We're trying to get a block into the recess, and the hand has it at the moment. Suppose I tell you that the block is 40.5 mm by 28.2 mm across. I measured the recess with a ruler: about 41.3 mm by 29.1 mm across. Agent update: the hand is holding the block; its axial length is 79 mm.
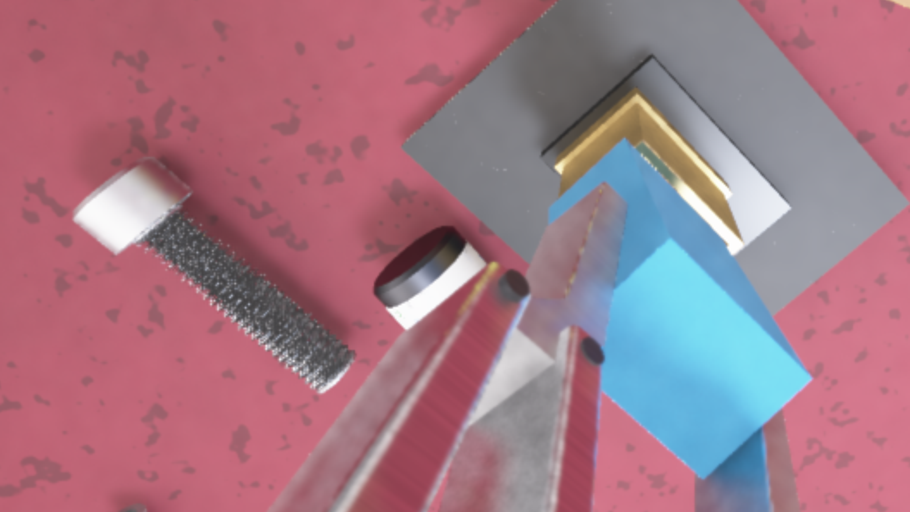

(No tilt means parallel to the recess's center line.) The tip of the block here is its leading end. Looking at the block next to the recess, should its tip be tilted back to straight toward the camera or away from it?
Its tip should be tilted back toward the camera.
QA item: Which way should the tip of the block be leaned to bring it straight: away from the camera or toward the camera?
The tip should be leaned 4.2° toward the camera.
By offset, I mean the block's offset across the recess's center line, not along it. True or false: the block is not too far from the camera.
True
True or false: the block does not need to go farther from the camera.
False
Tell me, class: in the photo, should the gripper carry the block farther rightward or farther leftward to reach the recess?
It should carry it farther rightward.
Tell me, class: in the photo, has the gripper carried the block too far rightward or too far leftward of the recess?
It has carried it too far leftward.
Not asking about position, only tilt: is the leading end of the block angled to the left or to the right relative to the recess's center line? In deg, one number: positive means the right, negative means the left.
-5.0
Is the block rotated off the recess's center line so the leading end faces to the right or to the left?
left
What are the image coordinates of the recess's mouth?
[652, 230]
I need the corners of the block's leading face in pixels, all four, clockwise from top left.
[548, 208], [624, 137], [720, 236], [648, 302]
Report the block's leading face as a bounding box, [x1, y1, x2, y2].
[548, 137, 720, 302]
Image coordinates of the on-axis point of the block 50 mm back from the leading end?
[663, 297]
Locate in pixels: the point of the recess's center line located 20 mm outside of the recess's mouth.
[656, 260]
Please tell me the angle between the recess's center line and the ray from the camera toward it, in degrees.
24.7°
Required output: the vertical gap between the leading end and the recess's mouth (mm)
20 mm
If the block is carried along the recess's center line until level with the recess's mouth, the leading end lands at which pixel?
[634, 195]
